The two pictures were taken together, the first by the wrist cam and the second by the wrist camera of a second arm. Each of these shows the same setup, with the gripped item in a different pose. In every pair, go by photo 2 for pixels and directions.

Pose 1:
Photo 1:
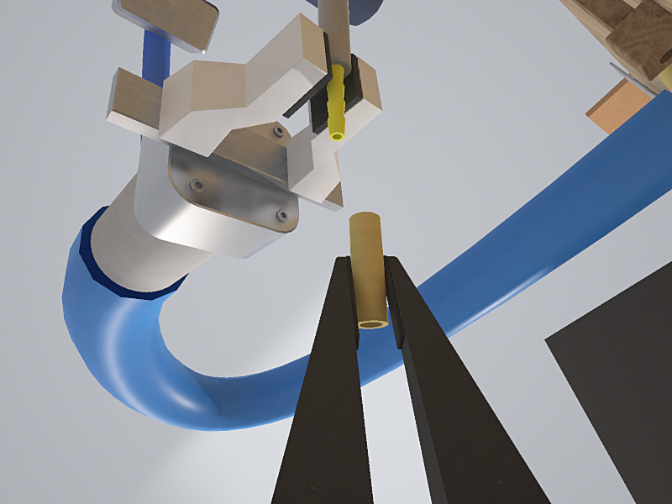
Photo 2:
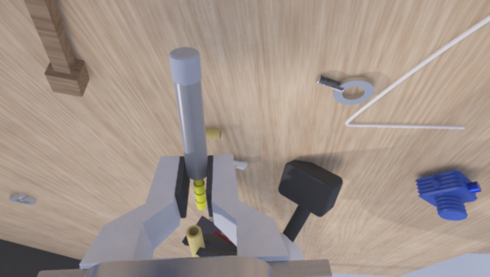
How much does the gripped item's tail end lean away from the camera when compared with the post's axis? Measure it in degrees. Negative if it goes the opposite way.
2

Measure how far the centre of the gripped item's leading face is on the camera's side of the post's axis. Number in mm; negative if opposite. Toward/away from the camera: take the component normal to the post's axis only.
-4
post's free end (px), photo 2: (201, 206)

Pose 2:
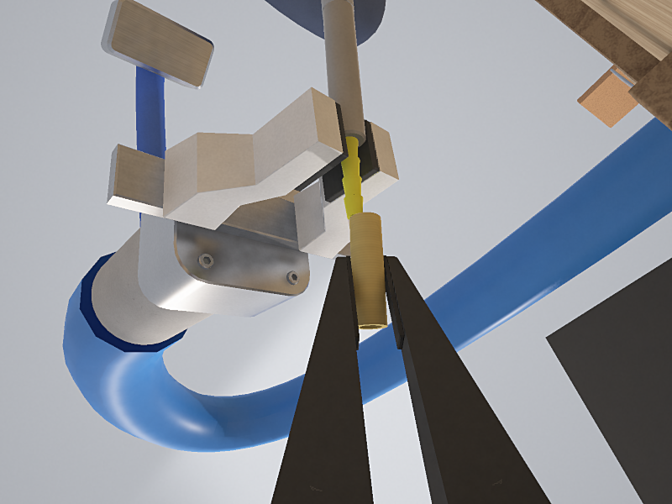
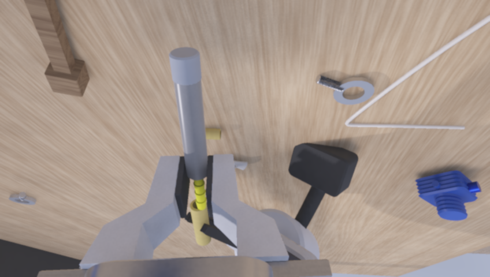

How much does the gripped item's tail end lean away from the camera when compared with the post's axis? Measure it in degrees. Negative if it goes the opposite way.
-2

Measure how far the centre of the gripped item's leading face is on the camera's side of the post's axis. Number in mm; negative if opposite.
-2
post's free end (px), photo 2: (201, 206)

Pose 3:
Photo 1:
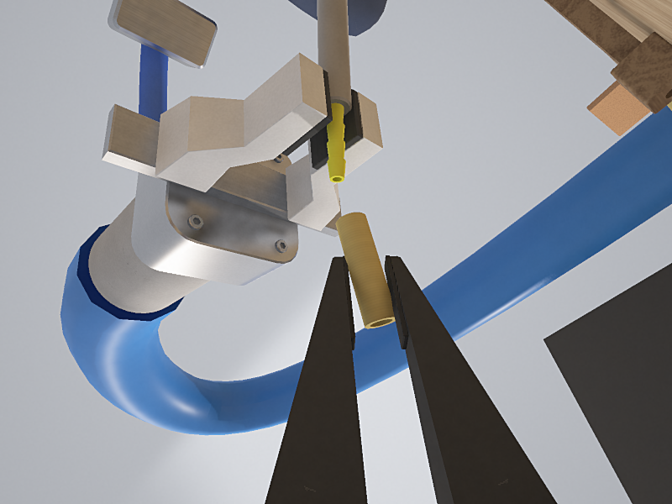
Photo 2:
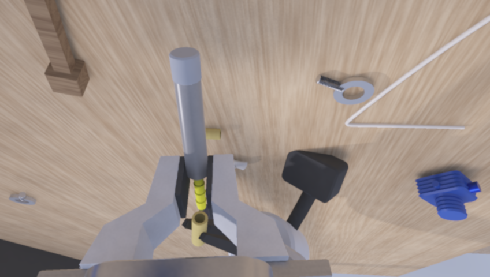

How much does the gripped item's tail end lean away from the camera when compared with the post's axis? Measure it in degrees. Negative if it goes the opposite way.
13

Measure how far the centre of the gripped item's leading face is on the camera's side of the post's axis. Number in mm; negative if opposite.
-3
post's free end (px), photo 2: (201, 206)

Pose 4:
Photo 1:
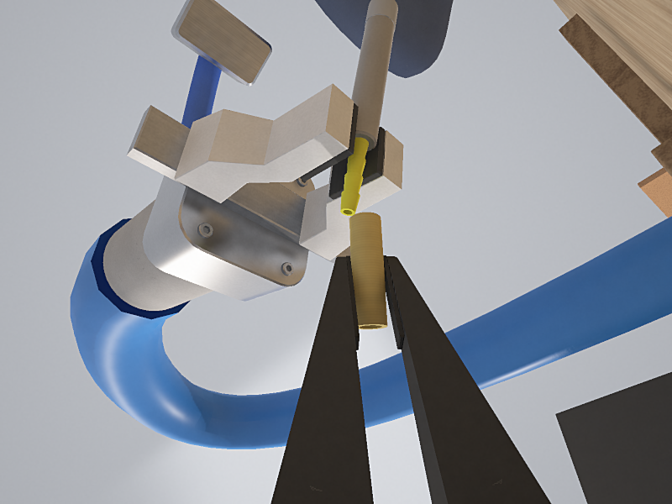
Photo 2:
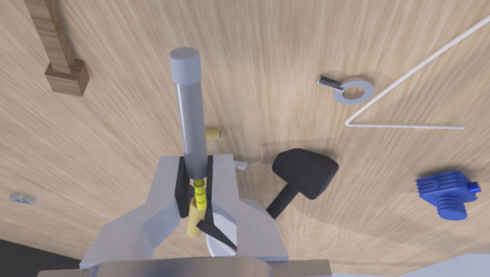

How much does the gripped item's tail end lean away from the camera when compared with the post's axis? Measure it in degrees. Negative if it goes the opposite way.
6

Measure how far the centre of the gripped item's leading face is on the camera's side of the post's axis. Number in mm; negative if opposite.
-5
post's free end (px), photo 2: (201, 206)
